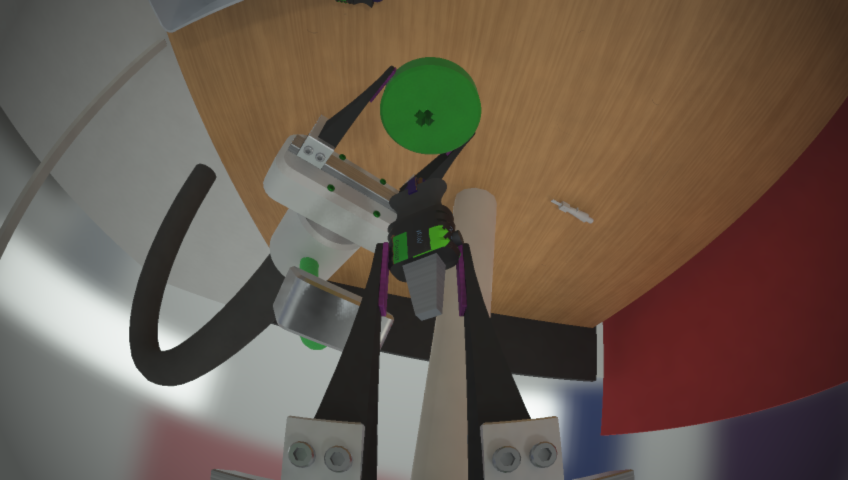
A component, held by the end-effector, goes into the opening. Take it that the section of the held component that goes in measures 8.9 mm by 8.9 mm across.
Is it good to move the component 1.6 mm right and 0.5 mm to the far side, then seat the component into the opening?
No. Tilt the component's rear end 6° left, pivoting on its tip. Roll it 25° counterclockwise, as seen from its rear end. Then make that move, and push it straight in.

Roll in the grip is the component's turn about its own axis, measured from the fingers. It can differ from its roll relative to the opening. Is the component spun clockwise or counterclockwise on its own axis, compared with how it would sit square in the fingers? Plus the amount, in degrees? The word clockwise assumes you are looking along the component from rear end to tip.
counterclockwise, 27°

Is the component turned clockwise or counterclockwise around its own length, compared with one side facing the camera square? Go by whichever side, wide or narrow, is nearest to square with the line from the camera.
counterclockwise
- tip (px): [416, 181]
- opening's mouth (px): [424, 118]
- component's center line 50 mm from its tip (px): [426, 287]
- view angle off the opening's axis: 27°
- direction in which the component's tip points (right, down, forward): [-0.07, -0.72, 0.69]
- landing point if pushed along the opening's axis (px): [421, 117]
